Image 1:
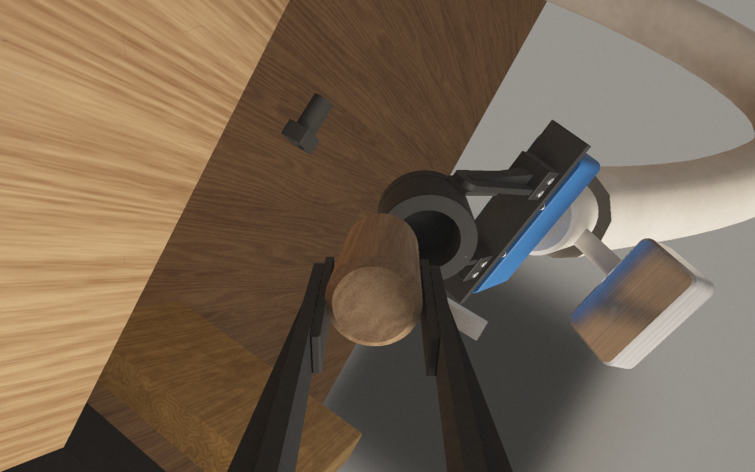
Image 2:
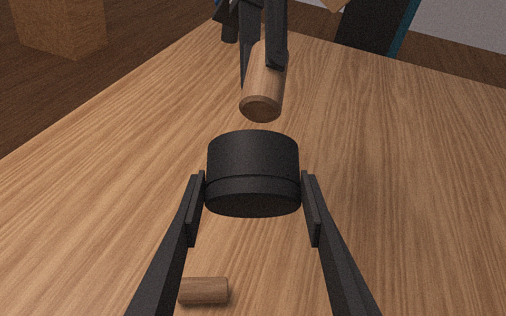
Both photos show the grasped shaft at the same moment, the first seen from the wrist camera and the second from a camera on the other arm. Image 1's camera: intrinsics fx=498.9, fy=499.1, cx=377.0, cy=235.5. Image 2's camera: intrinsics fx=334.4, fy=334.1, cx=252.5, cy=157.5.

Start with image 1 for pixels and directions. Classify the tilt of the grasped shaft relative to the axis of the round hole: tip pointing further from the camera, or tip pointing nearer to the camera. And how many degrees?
12° further
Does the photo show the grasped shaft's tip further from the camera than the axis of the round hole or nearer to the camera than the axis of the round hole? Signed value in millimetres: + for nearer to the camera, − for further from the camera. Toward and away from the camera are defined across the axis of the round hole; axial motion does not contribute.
15.7
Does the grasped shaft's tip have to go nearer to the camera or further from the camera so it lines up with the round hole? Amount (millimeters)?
15.7 mm further
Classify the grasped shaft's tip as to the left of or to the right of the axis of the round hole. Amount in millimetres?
15.8 mm left
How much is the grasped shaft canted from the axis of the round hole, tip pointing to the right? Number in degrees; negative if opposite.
1
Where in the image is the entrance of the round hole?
[427, 240]
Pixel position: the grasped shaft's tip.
[381, 246]
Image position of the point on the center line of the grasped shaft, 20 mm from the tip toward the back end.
[378, 268]
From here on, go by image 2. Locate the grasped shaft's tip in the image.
[259, 112]
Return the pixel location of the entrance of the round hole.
[252, 149]
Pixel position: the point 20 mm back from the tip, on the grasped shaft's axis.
[264, 84]
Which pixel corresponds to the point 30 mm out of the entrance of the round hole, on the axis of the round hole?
[252, 89]
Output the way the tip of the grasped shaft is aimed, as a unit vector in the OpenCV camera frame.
[-0.15, 0.85, -0.50]
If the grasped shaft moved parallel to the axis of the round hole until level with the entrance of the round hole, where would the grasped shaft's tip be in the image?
[259, 167]
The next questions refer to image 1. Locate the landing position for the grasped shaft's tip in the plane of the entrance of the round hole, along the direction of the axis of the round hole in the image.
[382, 206]
